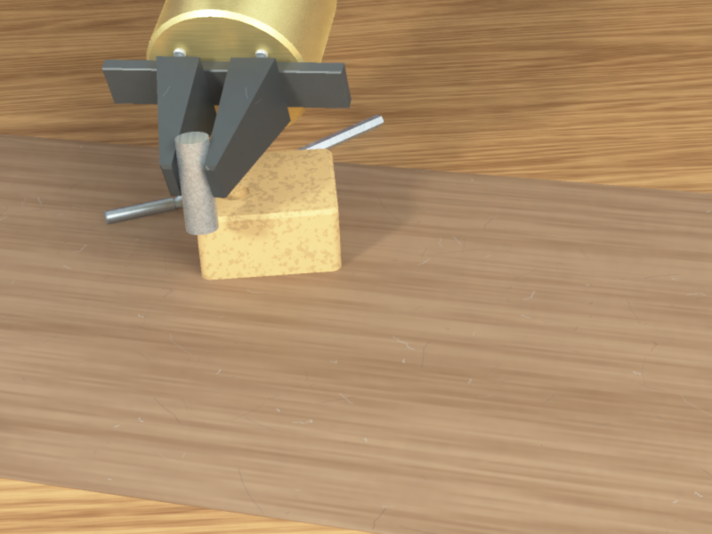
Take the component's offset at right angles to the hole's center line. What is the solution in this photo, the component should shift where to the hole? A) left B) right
B

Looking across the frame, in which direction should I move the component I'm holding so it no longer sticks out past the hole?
To the right.

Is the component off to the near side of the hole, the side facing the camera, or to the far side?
near

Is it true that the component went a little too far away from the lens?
No

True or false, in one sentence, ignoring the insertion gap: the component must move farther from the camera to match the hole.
True, it must move farther from the camera.

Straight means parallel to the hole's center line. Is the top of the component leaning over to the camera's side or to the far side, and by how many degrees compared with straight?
To the far side, 5 degrees.
